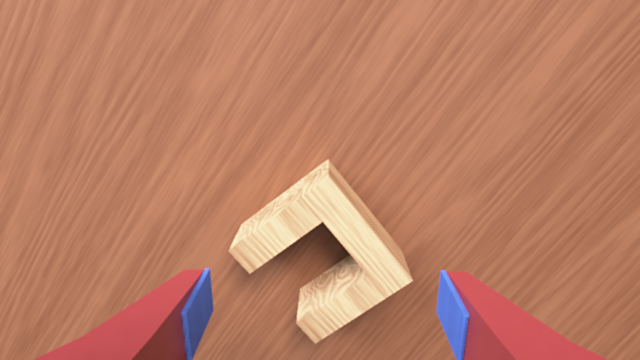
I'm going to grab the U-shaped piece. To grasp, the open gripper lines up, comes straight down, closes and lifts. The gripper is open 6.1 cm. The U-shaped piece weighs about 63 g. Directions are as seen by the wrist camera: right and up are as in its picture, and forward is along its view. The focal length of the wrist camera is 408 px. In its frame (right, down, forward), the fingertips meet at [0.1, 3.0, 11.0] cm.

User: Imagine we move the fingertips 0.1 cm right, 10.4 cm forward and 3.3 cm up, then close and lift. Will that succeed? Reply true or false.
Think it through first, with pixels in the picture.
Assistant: Open fingertips: [267, 173] and [383, 173]
Their height above the table: 2.3 cm
Way in: clear.
The fingers overlap it by 1.1 cm from their tips.
They meet a corner or a slope.
That's too steep for friction to hold.
Answer: false

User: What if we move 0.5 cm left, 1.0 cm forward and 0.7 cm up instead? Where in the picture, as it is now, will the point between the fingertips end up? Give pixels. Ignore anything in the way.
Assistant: [308, 256]

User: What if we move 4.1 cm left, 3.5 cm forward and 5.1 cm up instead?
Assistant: [208, 119]
